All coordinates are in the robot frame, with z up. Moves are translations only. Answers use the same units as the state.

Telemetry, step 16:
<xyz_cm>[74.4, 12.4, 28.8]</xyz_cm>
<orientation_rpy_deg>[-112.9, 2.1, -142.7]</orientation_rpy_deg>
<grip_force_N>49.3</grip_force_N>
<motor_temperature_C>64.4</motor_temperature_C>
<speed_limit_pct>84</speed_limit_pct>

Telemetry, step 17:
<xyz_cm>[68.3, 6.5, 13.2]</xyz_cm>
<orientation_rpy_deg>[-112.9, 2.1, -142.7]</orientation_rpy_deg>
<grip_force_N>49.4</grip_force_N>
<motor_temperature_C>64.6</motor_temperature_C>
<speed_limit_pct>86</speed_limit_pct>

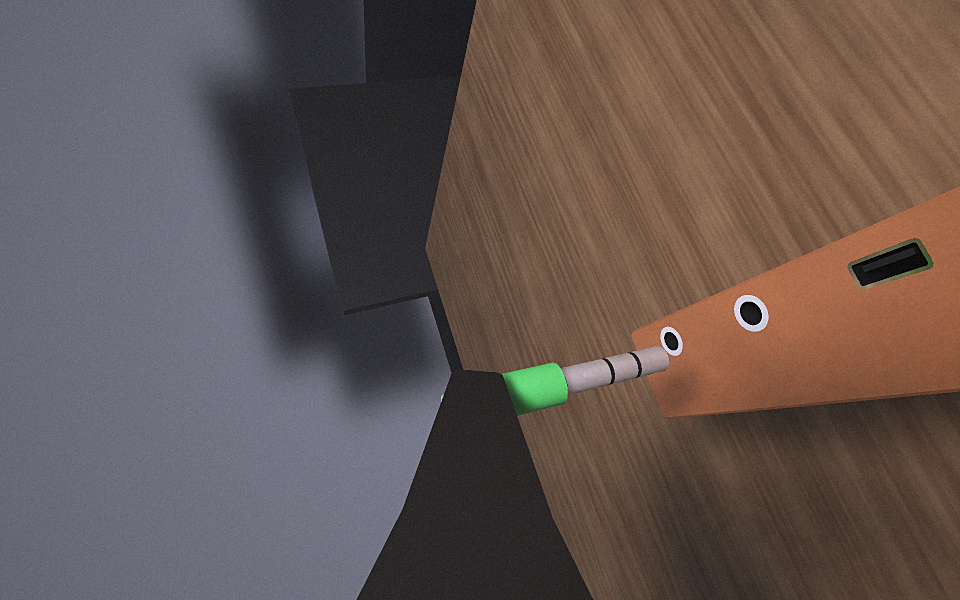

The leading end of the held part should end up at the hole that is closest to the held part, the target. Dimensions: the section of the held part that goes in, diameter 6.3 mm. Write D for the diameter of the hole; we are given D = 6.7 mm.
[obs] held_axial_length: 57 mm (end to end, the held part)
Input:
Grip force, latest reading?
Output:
49.4 N
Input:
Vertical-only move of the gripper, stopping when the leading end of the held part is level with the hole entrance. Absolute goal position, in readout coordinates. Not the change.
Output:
[68.3, 6.5, 10.1]
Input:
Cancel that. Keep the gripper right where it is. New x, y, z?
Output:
[68.3, 6.5, 13.2]
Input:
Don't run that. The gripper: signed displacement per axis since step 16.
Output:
[-6.1, -5.9, -15.6]
